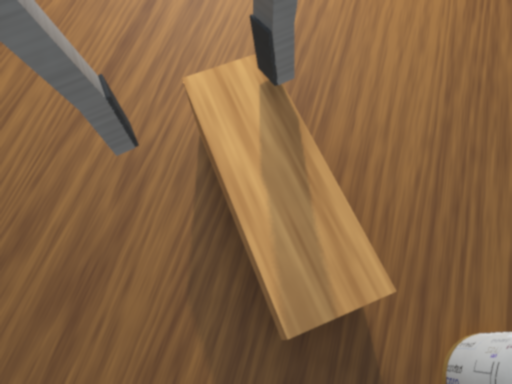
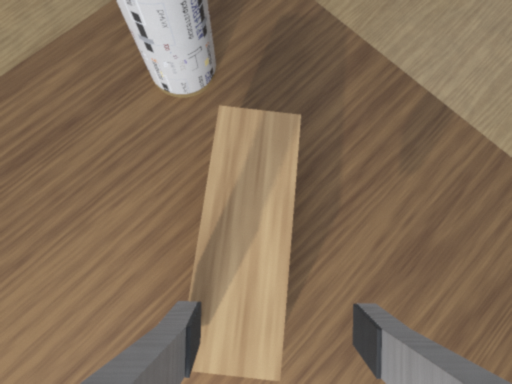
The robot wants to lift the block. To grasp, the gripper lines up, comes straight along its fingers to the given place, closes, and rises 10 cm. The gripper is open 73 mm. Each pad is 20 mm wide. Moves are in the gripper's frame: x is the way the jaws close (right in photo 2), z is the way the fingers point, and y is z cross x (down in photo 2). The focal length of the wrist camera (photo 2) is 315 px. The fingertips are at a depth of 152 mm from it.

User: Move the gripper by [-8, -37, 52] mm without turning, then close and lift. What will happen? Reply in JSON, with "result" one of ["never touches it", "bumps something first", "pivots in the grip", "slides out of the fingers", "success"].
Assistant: {"result": "success"}

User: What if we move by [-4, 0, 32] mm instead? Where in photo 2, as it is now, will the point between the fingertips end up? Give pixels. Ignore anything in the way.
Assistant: [264, 300]
